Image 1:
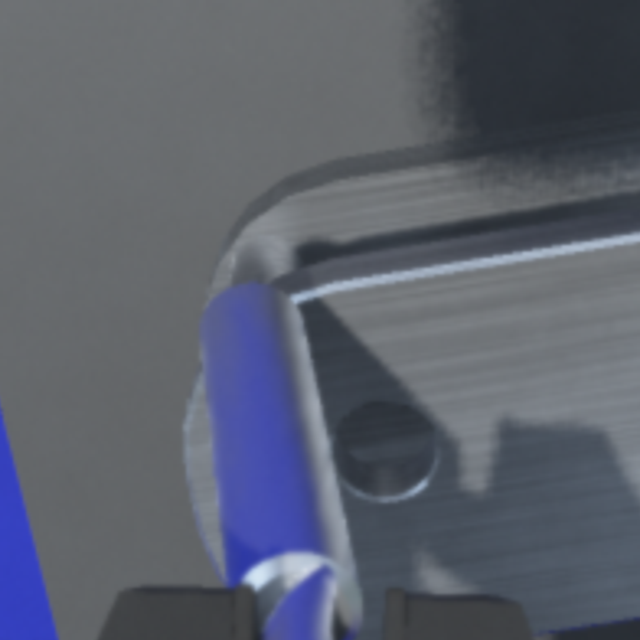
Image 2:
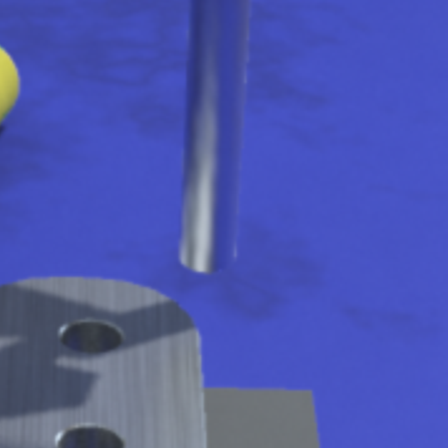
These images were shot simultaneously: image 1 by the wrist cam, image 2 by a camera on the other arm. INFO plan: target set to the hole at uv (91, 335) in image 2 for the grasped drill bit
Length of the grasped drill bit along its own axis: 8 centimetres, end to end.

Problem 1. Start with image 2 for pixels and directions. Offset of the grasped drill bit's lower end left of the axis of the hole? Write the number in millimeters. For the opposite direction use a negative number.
-12
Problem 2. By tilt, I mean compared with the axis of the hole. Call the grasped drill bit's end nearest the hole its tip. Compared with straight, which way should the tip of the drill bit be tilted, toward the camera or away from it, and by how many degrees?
Toward the camera, 6°
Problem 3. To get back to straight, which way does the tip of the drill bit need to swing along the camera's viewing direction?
Toward the camera
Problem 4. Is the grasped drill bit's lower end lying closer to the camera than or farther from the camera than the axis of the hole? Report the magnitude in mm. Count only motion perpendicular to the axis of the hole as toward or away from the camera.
6 mm farther
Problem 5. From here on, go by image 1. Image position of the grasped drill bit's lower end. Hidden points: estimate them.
[250, 328]
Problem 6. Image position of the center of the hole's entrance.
[384, 452]
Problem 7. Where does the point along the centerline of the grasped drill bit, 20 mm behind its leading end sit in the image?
[274, 472]
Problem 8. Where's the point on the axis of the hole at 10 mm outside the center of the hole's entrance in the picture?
[384, 522]
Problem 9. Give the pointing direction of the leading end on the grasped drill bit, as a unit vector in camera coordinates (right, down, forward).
[-0.11, -0.36, 0.93]
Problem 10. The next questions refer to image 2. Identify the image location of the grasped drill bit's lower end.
[207, 260]
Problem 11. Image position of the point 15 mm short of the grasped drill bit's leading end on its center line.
[212, 144]
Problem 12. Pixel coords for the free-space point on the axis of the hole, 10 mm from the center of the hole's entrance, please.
[95, 254]
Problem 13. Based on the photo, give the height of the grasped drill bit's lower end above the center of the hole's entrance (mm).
6
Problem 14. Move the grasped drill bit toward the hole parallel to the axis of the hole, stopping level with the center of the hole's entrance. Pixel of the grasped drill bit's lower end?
[203, 310]
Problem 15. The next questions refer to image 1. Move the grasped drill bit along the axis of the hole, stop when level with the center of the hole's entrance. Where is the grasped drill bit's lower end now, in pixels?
[255, 289]
